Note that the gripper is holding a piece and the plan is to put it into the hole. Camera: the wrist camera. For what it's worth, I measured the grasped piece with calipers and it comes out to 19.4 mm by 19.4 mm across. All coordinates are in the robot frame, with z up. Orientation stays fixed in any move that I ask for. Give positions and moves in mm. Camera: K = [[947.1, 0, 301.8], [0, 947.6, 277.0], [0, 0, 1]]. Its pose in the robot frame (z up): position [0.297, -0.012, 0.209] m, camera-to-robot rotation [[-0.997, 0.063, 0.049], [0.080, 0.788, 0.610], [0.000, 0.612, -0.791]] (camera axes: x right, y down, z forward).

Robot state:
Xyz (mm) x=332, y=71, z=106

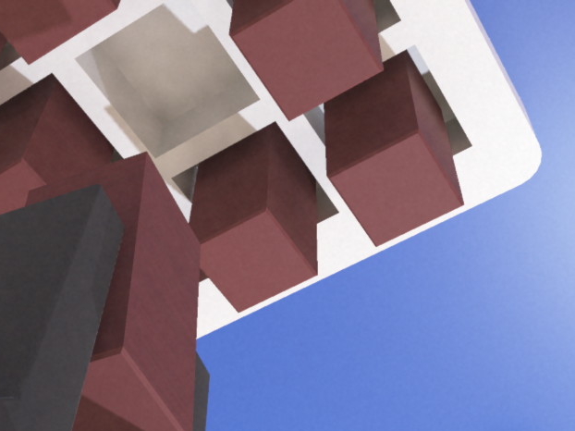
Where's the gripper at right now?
x=332, y=71, z=106
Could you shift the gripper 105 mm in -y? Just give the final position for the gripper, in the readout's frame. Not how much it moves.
x=332, y=-34, z=106
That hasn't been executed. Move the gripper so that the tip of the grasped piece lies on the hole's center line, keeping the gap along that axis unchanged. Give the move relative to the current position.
x=-1, y=4, z=0
